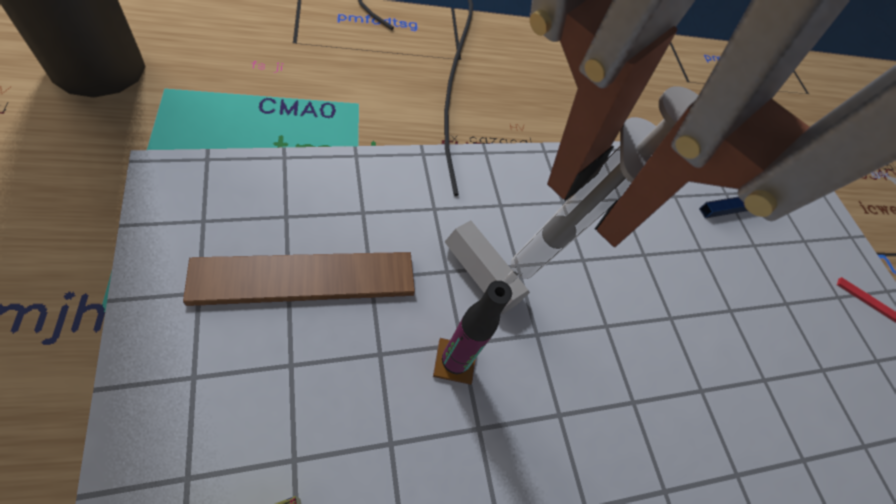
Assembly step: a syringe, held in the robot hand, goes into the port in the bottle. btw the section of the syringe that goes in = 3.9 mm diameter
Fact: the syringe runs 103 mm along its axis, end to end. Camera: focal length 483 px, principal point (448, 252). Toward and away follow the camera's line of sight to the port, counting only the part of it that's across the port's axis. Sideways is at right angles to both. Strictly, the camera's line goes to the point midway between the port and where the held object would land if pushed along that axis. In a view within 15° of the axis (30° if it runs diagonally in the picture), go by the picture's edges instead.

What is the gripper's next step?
Swing the syringe's tail end 7° left, pivoting on its tip. Shift the syringe 1.4 mm towards the camera. Then slide it straight in.
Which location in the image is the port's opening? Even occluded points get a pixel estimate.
(499, 291)
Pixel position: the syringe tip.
(508, 280)
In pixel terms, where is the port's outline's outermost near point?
(497, 295)
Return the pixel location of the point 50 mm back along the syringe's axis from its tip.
(568, 223)
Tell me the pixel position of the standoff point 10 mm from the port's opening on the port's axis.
(506, 281)
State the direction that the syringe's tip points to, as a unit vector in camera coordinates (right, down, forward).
[-0.26, 0.40, 0.88]
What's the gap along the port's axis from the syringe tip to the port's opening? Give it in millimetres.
8.8 mm
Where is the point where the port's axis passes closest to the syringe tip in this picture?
(505, 282)
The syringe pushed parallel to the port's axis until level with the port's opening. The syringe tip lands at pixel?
(502, 289)
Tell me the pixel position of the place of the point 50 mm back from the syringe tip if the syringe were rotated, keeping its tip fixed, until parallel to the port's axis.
(554, 209)
